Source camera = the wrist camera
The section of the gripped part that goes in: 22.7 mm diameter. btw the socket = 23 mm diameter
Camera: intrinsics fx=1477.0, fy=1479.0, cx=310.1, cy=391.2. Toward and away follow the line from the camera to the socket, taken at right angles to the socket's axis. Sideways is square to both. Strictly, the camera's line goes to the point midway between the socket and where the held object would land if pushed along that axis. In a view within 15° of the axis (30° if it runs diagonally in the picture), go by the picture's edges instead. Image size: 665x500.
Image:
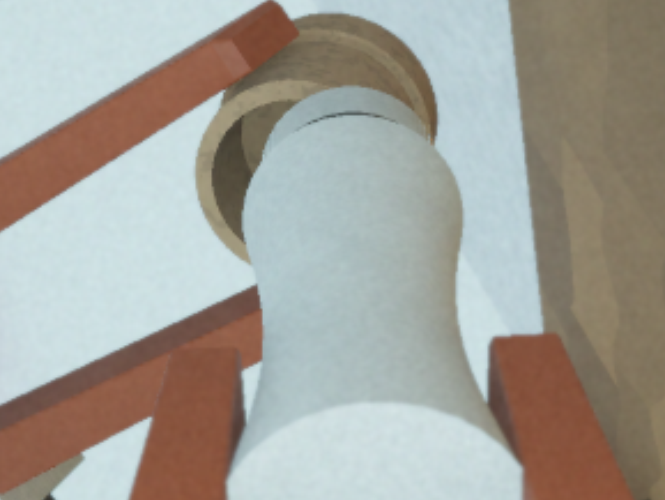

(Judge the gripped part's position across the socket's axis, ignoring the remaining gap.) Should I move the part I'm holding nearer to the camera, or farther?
I should move it farther.
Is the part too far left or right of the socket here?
right
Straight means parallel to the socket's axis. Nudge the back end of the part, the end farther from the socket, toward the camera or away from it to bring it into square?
Away from it
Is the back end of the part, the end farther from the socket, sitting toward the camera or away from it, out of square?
Toward the camera
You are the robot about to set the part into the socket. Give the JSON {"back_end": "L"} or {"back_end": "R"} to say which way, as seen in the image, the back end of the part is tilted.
{"back_end": "R"}
